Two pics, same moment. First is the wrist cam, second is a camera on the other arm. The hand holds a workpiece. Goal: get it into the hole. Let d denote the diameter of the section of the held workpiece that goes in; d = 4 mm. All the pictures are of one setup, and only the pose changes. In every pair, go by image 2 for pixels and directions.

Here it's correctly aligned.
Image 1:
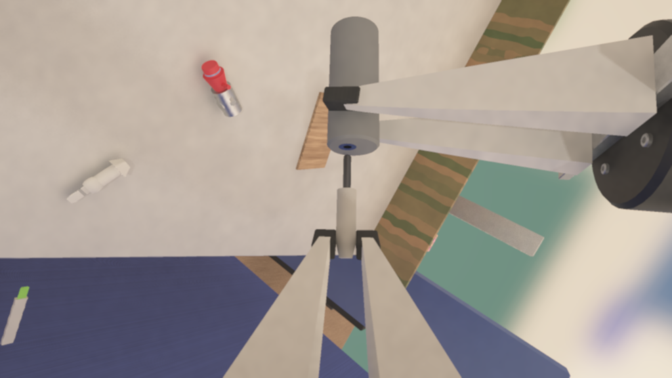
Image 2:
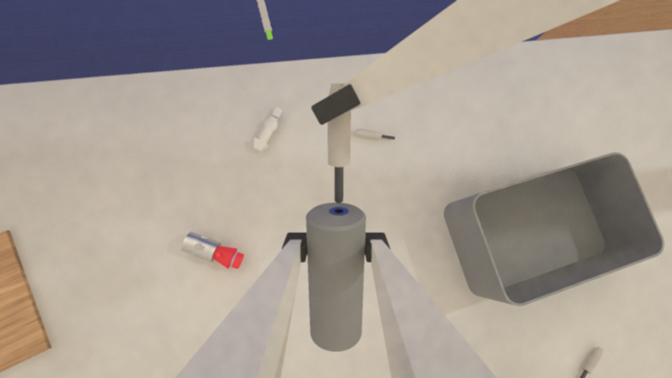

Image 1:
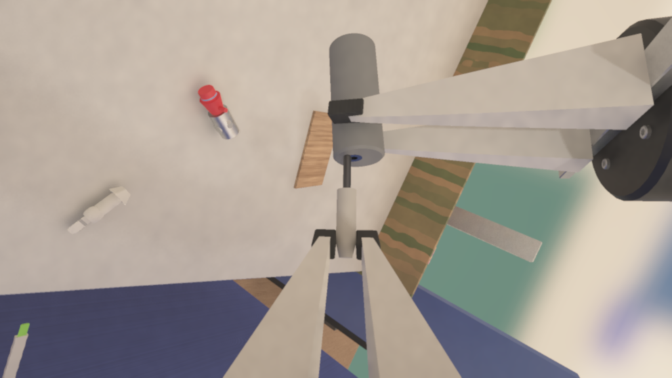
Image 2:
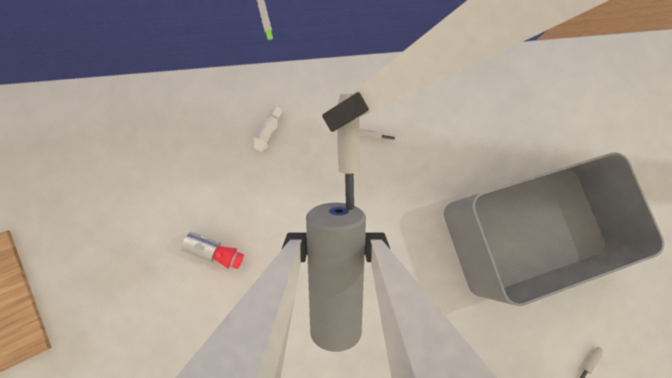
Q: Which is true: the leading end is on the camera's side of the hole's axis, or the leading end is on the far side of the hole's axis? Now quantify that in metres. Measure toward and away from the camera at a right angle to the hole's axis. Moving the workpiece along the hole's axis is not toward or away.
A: Far side, 0.0021 m
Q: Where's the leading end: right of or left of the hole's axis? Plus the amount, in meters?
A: Right, 0.0051 m
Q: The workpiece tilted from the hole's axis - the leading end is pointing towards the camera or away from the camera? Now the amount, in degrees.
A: Towards, 4 degrees
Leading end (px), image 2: (350, 208)
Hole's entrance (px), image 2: (338, 211)
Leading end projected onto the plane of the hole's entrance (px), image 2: (350, 209)
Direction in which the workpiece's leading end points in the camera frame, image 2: [0.03, 0.95, 0.31]

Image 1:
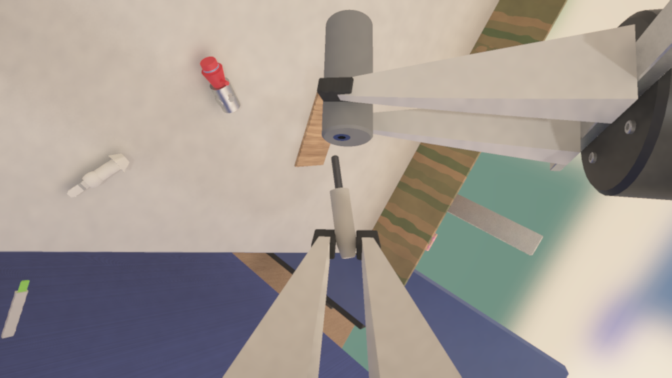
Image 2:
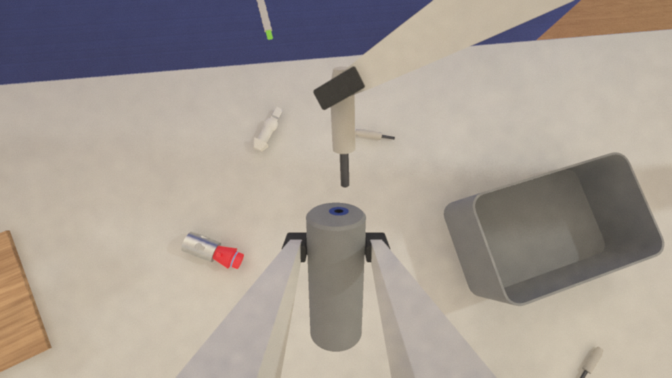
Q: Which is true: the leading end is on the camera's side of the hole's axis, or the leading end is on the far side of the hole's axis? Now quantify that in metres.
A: Far side, 0.0028 m
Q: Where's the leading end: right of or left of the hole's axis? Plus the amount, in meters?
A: Right, 0.0028 m
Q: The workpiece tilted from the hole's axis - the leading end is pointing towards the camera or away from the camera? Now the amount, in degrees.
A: Away, 8 degrees
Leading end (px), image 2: (345, 186)
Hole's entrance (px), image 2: (338, 211)
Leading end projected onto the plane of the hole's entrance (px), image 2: (344, 208)
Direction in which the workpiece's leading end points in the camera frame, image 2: [0.04, 0.86, 0.51]

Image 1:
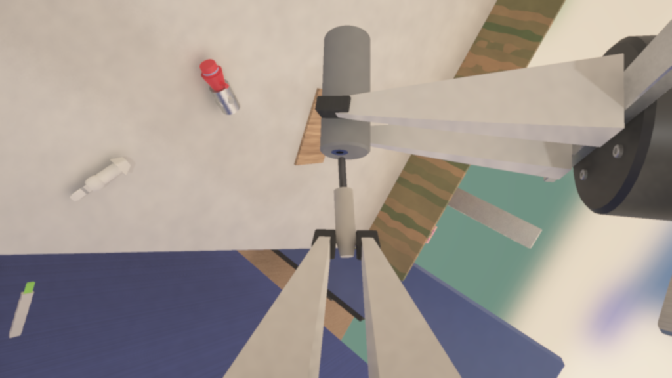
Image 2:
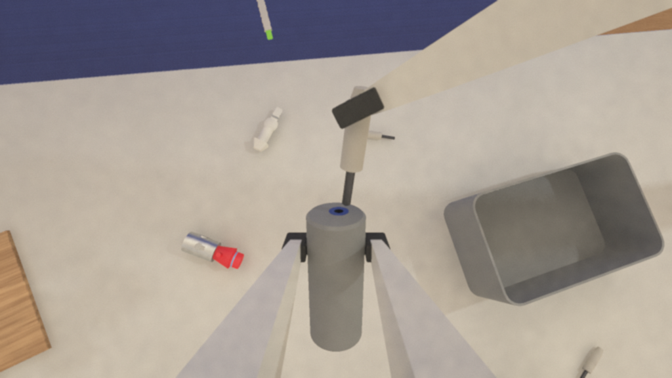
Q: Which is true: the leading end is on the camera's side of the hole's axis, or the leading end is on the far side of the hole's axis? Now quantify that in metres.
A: Camera's side, 0.0020 m
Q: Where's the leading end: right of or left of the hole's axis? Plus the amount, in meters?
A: Right, 0.0032 m
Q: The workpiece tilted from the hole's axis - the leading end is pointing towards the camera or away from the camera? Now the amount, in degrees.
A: Away, 6 degrees
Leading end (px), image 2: (346, 204)
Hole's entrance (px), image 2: (338, 211)
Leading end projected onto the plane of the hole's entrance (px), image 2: (345, 213)
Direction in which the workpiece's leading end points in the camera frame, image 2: [-0.11, 0.88, 0.47]

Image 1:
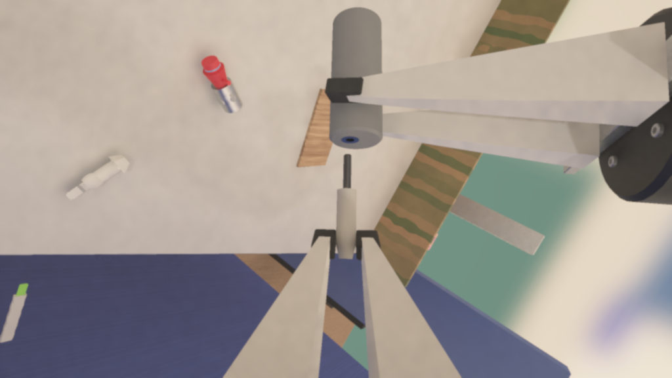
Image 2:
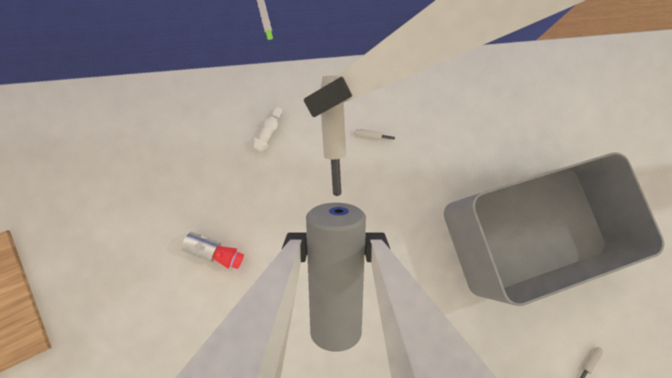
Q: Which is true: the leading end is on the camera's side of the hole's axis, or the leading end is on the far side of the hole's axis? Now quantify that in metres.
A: Far side, 0.0014 m
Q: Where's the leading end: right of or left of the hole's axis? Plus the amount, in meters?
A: Left, 0.0007 m
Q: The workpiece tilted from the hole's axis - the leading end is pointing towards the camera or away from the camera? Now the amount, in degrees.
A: Towards, 1 degree
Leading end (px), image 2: (337, 194)
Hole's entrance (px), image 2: (338, 211)
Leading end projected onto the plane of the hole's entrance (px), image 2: (337, 209)
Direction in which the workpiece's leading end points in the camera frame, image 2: [0.05, 0.93, 0.36]
